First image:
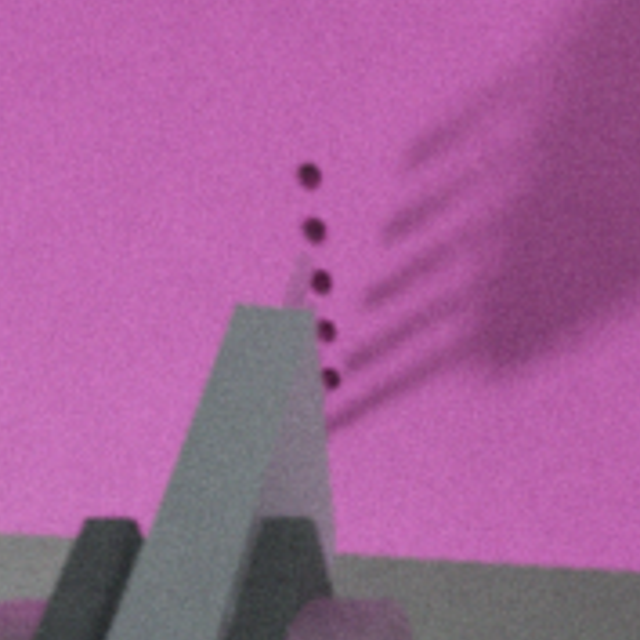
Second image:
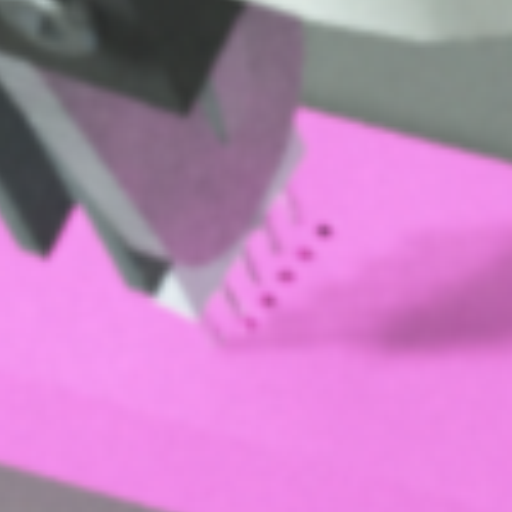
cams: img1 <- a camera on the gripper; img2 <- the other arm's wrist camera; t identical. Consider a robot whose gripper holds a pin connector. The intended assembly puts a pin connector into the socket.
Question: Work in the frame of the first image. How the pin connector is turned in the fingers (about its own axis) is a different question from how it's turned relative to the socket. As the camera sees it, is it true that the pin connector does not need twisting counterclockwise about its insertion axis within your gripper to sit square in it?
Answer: No
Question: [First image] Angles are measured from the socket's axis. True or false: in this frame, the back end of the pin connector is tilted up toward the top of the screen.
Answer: False
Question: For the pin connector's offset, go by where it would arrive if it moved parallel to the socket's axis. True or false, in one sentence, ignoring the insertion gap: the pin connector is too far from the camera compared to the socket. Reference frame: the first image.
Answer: True, it is too far from the camera.
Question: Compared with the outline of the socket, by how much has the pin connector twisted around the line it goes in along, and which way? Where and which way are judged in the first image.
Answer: Clockwise, 6°.
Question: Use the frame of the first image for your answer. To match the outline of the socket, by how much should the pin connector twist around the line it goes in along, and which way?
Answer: Anticlockwise, 6°.
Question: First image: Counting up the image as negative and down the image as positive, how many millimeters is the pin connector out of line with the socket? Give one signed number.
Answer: +3.0 mm
